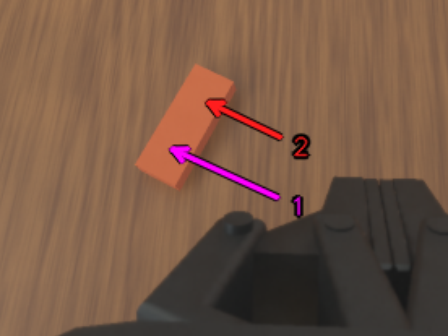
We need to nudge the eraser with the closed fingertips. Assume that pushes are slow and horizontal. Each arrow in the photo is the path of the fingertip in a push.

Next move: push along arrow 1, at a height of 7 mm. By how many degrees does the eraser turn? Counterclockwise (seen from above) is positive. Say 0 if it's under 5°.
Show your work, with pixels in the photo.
The push goes from (277, 197) to (173, 149).
In the photo, it goes mostly left.
The center of mass is at (187, 125).
The push's line passes below the center of mass.
Pushing left, below the center of mass, turns it clockwise.
Answer: -37
